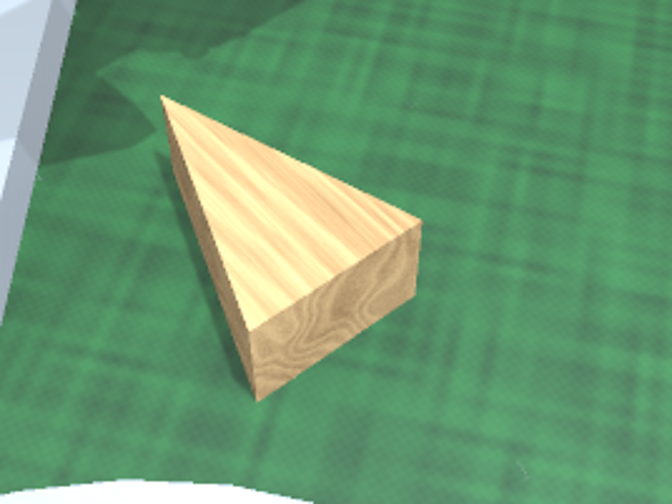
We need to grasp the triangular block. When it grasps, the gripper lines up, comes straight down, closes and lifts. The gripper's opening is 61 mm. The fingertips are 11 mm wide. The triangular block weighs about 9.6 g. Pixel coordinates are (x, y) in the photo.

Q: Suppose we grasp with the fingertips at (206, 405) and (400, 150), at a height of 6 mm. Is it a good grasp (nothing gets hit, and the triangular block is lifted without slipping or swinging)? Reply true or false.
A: true
